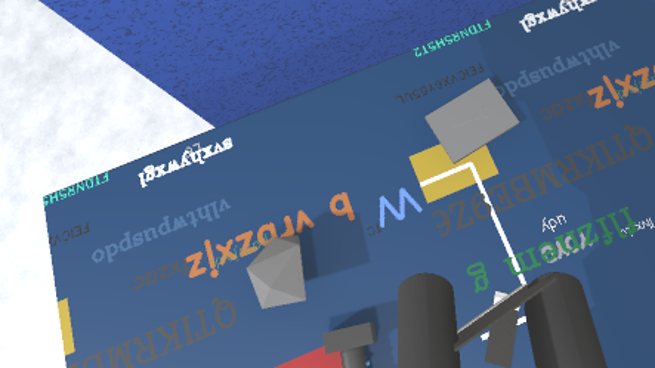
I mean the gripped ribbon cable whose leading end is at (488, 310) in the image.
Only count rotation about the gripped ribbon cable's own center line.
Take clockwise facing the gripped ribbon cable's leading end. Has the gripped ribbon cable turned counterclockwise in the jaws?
No
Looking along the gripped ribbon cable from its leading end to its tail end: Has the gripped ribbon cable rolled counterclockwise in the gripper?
No
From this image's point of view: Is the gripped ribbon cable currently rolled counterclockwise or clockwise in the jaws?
Counterclockwise
